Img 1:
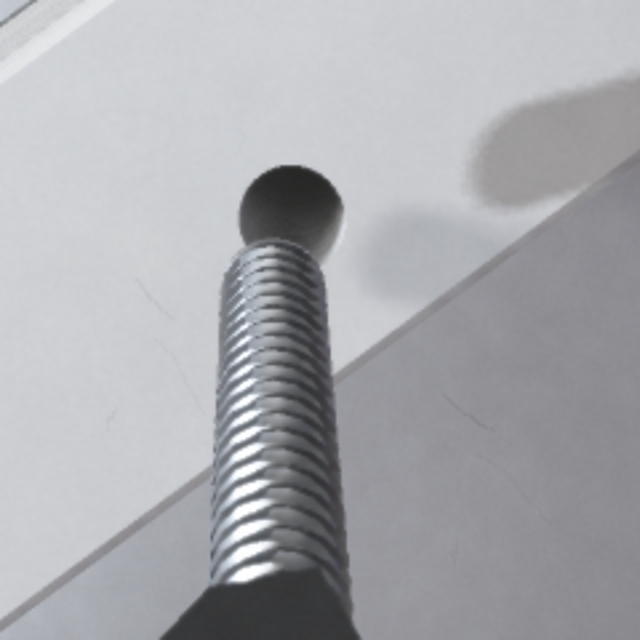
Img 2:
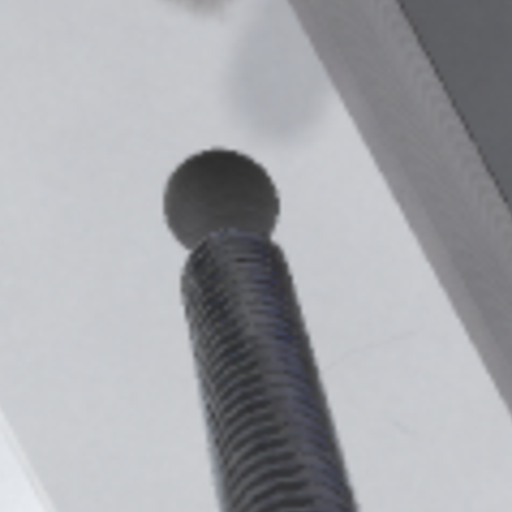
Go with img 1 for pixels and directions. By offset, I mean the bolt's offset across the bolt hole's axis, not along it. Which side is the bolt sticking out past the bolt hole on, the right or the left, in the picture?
left
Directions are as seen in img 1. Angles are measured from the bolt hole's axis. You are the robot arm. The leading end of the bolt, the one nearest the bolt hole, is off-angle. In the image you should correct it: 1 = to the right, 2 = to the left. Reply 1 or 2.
1
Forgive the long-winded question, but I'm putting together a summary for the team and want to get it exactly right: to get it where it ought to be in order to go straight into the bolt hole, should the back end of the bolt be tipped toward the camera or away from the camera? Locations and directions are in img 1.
Toward
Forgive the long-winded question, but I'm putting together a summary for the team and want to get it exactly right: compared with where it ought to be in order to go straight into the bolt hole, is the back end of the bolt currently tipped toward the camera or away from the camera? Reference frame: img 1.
Away
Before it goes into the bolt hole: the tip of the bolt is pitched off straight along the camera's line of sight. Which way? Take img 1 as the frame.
Toward the lens
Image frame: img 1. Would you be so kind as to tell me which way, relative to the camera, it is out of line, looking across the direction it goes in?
Away from the camera
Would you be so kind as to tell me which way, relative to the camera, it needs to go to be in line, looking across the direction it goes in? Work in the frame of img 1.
Toward the camera
